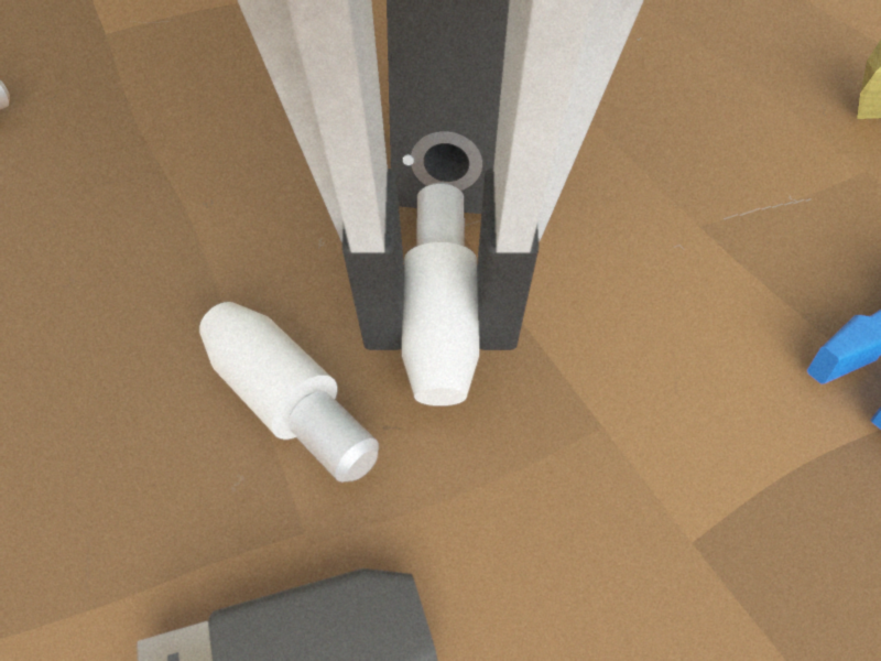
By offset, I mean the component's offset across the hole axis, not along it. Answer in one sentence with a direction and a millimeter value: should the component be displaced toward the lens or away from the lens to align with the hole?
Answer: It should be displaced 2.0 mm away from the lens.
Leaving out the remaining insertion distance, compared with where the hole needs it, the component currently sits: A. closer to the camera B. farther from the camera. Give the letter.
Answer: A
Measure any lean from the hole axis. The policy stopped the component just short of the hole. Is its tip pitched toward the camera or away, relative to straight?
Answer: Its tip is pitched toward the camera.
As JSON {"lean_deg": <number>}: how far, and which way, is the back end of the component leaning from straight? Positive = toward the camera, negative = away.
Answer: {"lean_deg": -16}
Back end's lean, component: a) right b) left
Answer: a
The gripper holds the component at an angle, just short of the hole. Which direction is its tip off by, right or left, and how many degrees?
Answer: Left, 8 degrees
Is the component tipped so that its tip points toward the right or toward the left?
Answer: Its tip points toward the left.
